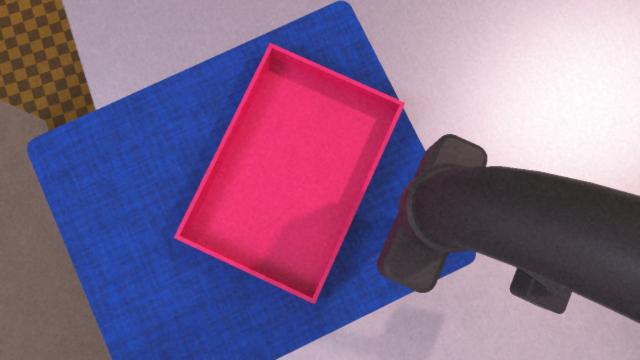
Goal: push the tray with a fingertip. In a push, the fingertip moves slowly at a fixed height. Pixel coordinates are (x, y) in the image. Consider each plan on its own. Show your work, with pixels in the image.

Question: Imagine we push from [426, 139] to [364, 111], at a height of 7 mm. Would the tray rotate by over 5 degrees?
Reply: Center of mass: [292, 172]
Looking along the push, its line passes 91 mm right of the center of mass.
Pushing on the right turns it counterclockwise.
Answer: Yes

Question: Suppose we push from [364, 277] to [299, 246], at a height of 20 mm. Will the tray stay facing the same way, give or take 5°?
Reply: Center of mass: [292, 172]
Looking along the push, its line passes 67 mm left of the center of mass.
Pushing on the left turns it clockwise.
Answer: No

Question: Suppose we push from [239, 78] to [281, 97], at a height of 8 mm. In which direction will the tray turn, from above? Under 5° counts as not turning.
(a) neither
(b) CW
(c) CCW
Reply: Center of mass: [292, 172]
Looking along the push, its line passes 68 mm left of the center of mass.
Pushing on the left turns it clockwise.
Answer: b
